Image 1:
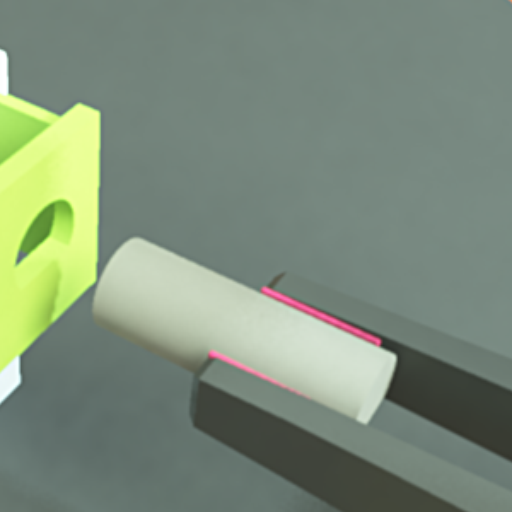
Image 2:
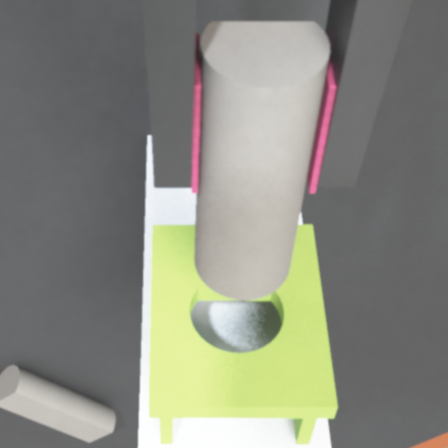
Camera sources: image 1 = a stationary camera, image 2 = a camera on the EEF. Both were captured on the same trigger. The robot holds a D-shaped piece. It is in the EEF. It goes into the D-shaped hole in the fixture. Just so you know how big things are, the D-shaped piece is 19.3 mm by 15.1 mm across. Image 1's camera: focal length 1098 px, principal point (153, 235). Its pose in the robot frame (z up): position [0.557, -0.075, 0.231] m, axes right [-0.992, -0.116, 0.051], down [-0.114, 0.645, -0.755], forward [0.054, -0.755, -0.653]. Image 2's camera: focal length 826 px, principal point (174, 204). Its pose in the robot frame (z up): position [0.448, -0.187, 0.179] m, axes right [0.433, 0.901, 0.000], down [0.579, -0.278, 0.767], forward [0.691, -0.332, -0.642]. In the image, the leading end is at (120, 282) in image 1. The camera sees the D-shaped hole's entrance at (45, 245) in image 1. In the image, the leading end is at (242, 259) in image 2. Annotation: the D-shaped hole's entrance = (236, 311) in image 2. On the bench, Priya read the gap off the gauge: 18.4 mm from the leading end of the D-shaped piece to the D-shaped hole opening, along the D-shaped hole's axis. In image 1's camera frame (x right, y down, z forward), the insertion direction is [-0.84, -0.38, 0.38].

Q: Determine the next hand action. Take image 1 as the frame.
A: It's lined up and straight, so push it straight in.
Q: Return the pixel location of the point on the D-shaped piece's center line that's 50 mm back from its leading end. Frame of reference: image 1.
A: (349, 392)
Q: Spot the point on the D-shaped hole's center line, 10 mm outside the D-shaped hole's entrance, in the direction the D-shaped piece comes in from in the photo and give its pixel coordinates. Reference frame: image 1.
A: (85, 264)
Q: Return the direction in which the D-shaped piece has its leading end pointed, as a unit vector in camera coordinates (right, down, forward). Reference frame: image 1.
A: [-0.84, -0.38, 0.38]
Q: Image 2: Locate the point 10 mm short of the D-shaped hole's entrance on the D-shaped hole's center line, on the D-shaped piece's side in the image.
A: (239, 285)
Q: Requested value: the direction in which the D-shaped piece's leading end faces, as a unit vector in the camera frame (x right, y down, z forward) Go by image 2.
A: [0.00, 0.64, 0.77]
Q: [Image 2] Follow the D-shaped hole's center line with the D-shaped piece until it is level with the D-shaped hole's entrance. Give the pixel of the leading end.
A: (236, 310)
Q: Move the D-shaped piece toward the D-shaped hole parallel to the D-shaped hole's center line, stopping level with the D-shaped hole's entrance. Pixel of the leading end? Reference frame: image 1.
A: (45, 246)
